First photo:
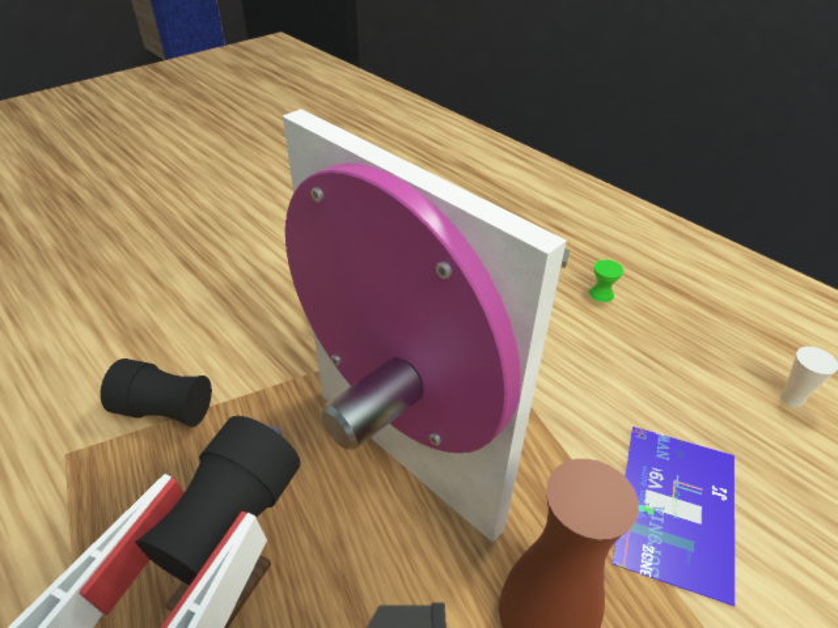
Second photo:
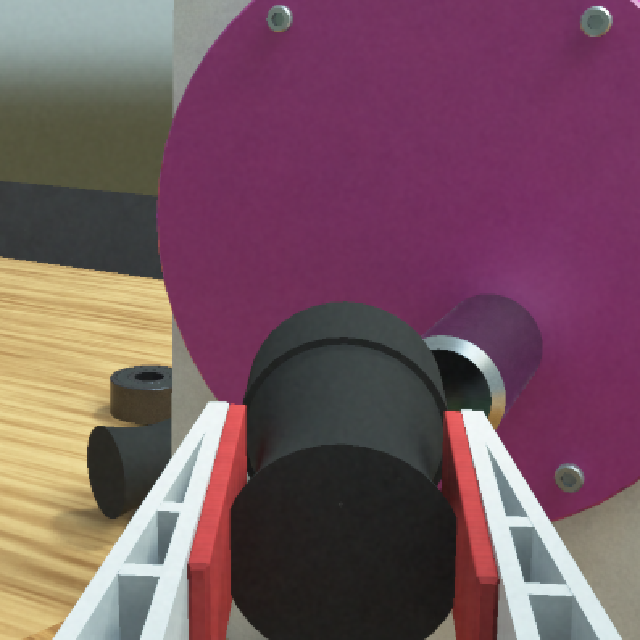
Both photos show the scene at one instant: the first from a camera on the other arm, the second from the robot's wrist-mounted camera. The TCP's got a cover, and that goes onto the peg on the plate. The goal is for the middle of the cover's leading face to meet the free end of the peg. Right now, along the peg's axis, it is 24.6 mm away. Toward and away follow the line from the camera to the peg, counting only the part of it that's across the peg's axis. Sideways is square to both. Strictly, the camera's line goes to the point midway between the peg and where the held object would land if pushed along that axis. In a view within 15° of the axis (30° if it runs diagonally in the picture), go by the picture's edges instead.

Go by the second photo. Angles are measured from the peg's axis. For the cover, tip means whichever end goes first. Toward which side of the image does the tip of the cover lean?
Left

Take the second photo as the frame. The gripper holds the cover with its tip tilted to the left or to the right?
The tip is tilted to the left.

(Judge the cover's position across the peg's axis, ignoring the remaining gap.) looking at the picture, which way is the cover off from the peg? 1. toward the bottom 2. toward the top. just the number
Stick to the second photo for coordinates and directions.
2
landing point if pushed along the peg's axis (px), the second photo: [391, 354]
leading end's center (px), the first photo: [264, 443]
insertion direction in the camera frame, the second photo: [0.43, -0.13, 0.89]
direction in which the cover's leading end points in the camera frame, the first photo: [0.42, -0.66, 0.62]
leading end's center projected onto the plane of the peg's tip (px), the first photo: [317, 406]

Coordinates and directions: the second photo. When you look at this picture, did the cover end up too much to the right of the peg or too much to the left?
left

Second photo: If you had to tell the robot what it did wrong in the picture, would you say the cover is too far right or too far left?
I'd say it's too far left.
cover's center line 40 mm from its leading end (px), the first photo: [192, 541]
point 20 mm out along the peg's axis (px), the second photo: [411, 431]
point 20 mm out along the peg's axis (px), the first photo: [293, 462]
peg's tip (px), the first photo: [335, 430]
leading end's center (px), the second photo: [344, 393]

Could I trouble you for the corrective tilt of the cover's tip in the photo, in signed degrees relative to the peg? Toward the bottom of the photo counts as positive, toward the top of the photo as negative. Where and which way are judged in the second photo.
+5°

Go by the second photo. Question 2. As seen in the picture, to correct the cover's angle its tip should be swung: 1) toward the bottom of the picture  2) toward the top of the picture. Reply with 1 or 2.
1
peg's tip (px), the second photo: [443, 395]

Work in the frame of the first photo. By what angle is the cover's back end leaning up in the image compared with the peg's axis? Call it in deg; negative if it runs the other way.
-19
